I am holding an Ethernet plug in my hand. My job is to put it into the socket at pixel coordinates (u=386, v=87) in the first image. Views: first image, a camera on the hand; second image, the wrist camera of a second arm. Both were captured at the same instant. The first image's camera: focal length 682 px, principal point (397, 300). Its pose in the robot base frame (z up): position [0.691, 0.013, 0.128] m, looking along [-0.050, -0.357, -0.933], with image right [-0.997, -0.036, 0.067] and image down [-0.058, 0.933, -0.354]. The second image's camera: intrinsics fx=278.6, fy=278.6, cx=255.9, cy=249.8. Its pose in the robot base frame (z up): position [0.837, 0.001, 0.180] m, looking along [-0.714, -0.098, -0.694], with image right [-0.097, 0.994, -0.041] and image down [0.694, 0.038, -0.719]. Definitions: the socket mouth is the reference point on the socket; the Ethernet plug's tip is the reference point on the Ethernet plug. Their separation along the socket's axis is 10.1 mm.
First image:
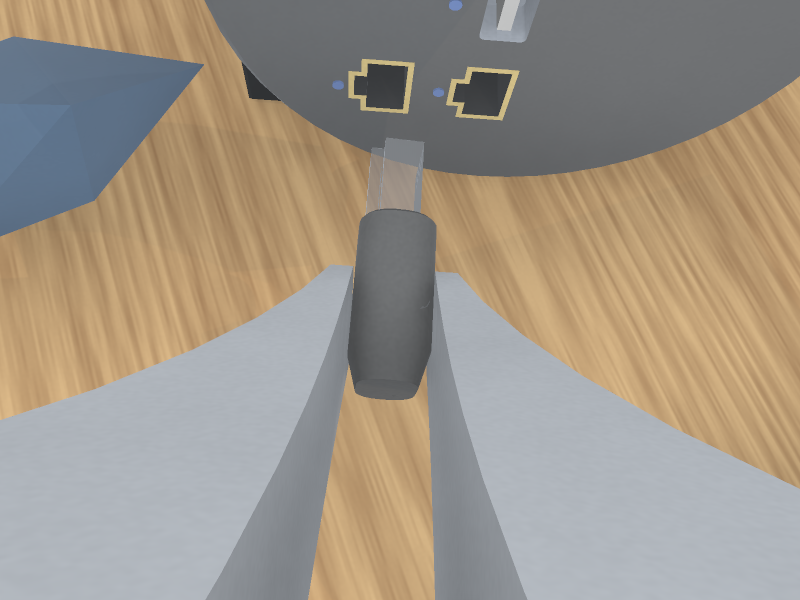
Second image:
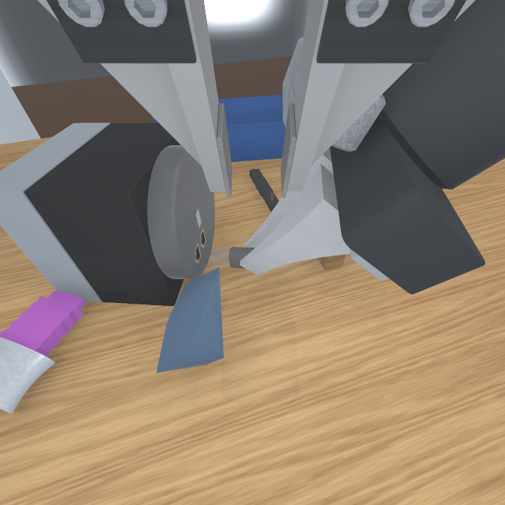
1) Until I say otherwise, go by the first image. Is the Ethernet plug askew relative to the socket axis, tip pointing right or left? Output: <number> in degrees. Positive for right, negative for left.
1
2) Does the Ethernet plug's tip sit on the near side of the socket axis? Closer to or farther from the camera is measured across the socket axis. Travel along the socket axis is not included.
no
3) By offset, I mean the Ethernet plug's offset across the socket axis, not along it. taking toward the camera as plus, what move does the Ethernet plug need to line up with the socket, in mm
+6.5 mm
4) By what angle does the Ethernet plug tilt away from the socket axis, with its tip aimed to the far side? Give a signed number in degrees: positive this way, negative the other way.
1
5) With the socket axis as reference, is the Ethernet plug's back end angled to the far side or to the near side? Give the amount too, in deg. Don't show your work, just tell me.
1 degree to the near side
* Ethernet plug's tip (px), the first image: (401, 157)
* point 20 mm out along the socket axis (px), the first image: (381, 186)
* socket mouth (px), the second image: (197, 253)
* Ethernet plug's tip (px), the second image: (212, 256)
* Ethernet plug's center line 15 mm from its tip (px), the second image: (231, 257)
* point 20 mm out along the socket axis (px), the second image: (223, 254)
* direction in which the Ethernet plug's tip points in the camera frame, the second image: [-0.99, -0.04, 0.13]
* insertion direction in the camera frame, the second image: [-0.99, -0.04, 0.10]
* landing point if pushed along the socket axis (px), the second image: (200, 256)
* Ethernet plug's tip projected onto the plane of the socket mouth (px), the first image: (403, 111)
